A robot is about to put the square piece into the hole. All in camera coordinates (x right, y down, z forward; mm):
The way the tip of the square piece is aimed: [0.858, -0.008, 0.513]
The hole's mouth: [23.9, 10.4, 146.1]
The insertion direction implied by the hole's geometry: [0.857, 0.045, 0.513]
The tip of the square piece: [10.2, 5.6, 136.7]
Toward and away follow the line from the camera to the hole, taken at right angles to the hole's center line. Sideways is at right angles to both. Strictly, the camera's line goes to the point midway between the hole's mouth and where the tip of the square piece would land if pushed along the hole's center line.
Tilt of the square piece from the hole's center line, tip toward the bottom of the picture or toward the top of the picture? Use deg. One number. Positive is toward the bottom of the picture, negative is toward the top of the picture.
-3

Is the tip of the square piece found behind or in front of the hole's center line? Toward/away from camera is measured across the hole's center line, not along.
In front

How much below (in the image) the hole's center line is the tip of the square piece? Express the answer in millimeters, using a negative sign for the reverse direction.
-4.0
